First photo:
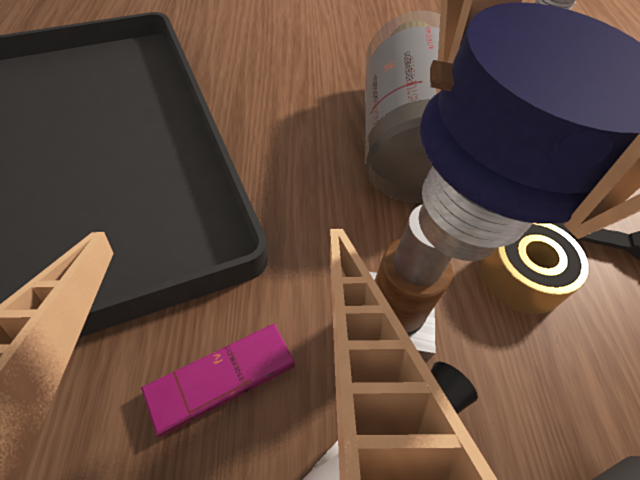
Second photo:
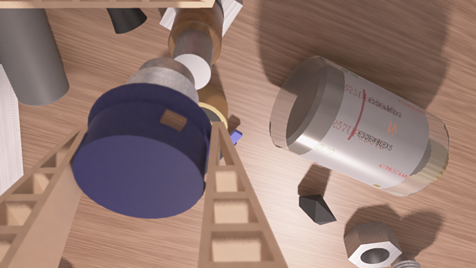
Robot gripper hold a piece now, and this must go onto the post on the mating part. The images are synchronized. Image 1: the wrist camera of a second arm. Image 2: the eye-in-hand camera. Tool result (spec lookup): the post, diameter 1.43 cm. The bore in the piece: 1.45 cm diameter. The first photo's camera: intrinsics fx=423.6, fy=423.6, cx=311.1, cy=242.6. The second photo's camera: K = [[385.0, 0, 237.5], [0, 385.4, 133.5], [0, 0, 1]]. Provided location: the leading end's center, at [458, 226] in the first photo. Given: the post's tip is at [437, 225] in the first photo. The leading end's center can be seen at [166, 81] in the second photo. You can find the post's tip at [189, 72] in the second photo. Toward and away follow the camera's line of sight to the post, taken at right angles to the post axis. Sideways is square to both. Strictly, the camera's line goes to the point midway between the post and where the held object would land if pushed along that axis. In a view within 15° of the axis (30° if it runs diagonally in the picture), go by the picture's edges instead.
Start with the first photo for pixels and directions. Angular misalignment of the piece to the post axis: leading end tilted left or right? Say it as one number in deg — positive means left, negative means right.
3.4
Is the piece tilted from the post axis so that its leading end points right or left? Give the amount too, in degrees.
left, 3.4°
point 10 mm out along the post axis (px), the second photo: [186, 89]
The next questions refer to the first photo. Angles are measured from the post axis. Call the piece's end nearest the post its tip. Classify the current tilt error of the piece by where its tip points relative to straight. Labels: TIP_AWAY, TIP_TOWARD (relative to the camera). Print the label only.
TIP_TOWARD
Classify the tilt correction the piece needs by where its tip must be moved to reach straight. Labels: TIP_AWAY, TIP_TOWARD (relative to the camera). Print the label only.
TIP_AWAY
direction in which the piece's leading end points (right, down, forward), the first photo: [-0.12, 0.56, 0.82]
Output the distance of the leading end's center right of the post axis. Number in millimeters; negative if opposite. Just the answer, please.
4.4
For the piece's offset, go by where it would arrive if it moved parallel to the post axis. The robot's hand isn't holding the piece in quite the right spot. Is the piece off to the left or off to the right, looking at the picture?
It's off to the right.
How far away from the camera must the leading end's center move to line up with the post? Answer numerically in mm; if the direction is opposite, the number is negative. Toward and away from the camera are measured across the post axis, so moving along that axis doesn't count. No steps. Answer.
5.2
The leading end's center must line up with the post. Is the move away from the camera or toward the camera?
away
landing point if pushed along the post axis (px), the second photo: [169, 68]
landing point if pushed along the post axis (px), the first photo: [446, 247]
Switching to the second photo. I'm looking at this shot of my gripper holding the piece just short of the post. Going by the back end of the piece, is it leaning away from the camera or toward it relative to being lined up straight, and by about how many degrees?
Away from the camera, 3.9°
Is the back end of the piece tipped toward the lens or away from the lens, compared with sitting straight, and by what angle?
Away from the lens, 3.9°
